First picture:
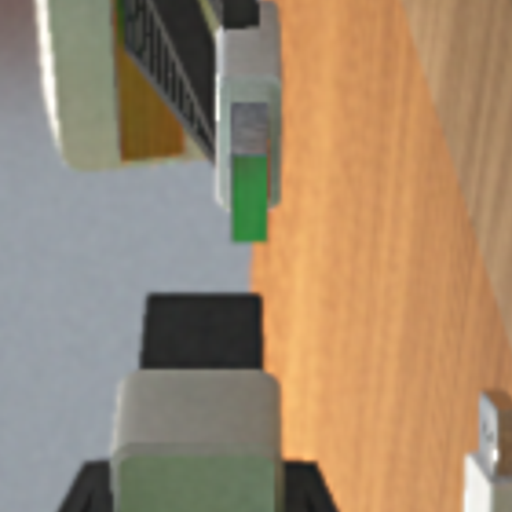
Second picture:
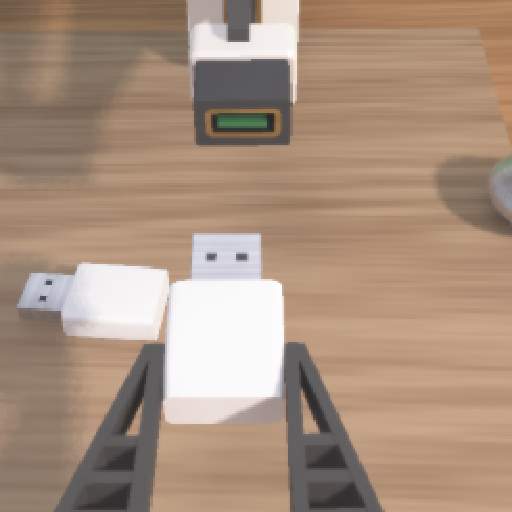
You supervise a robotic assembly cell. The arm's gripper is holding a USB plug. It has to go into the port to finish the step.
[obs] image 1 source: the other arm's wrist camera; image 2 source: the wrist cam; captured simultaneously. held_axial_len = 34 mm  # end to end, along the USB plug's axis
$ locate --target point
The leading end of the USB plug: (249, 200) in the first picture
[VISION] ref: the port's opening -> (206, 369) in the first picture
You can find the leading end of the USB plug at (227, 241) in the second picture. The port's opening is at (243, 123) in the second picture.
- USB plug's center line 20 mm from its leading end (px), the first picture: (249, 114)
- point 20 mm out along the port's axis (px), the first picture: (210, 255)
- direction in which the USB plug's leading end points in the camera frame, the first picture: [0.00, 0.56, -0.83]
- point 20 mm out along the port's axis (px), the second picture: (242, 195)
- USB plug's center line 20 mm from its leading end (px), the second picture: (225, 333)
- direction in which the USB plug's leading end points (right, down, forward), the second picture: [0.00, -0.73, 0.69]
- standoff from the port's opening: 27 mm
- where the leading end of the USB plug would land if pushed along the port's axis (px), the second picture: (229, 140)
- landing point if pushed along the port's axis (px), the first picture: (249, 347)
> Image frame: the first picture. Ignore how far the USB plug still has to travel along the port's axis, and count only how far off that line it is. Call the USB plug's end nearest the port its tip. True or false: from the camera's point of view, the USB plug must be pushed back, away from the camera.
True
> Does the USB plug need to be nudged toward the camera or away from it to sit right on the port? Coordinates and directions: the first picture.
Away from it
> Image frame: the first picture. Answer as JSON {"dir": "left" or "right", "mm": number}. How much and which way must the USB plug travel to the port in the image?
{"dir": "left", "mm": 4}
